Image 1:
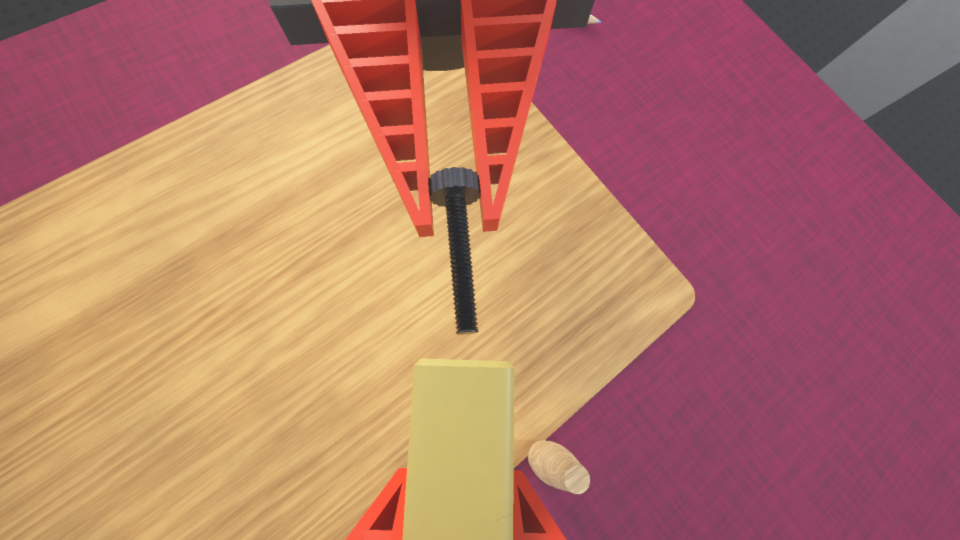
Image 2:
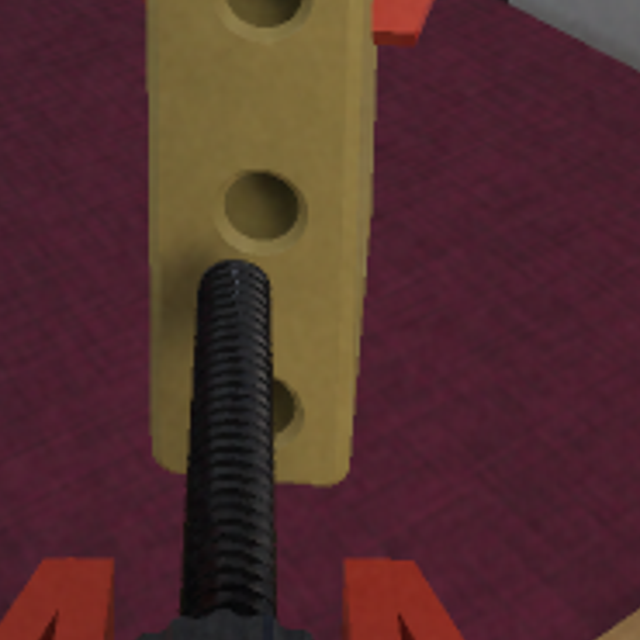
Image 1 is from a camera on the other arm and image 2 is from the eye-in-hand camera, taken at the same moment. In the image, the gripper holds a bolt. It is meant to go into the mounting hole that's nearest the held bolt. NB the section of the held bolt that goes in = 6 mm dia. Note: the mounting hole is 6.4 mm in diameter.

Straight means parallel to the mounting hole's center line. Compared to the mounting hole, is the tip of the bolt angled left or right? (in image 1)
Right.
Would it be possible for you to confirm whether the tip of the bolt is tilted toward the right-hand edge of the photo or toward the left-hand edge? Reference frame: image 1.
It is tilted toward the right-hand edge.
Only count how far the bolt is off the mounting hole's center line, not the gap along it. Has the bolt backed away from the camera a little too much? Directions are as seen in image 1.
Yes
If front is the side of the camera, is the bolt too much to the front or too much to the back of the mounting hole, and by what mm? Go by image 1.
Too much to the back, 3 mm.
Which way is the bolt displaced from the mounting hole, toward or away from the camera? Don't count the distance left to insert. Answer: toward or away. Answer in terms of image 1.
away
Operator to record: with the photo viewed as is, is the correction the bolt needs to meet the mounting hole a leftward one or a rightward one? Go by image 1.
Leftward
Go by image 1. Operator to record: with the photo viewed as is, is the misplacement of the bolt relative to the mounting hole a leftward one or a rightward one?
Rightward
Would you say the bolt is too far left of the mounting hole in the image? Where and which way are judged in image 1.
No
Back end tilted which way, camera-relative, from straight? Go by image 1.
Away from the camera.
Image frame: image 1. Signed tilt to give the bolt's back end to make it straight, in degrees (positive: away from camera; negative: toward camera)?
-2.6°
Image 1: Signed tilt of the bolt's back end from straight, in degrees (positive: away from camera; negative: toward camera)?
+2.6°
